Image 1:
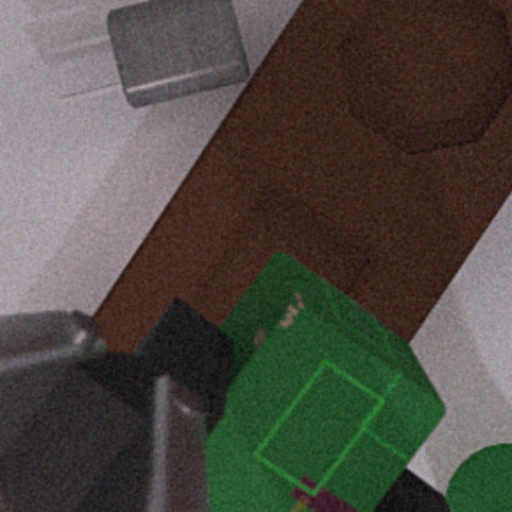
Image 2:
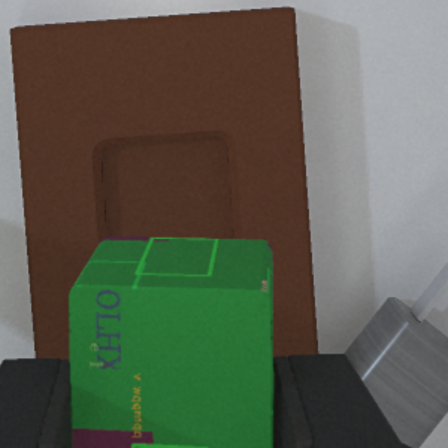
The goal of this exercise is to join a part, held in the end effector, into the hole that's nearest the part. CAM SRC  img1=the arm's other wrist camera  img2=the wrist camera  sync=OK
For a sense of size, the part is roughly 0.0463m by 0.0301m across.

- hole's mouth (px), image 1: [269, 301]
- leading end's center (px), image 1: [266, 399]
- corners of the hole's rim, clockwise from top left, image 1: [270, 188], [374, 257], [269, 414], [164, 345]
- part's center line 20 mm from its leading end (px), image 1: [279, 464]
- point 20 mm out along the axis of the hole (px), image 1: [269, 330]
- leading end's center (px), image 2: [186, 369]
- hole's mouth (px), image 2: [170, 238]
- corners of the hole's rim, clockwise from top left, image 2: [99, 147], [227, 137], [240, 329], [113, 338]
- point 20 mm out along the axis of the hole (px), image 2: [170, 265]
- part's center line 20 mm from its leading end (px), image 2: [173, 430]
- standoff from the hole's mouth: 64.8 mm
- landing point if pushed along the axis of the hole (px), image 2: [181, 251]
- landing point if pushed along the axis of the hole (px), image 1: [268, 284]
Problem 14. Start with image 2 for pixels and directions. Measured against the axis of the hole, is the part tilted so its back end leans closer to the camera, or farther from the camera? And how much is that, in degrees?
farther, 1°
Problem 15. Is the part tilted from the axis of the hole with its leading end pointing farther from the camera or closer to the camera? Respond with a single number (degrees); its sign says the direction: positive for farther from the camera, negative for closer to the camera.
-1
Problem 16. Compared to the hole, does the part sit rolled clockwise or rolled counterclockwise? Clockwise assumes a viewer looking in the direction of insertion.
clockwise
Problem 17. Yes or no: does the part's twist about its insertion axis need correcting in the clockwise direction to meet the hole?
No
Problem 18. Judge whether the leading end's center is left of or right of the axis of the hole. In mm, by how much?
right, 2.8 mm
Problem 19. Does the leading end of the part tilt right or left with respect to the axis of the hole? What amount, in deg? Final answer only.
right, 7°
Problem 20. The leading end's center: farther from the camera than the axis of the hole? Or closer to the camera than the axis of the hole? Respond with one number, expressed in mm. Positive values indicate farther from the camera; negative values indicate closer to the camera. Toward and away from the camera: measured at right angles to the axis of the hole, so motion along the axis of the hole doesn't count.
3.4
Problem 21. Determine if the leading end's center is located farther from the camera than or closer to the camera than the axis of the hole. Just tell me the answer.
farther
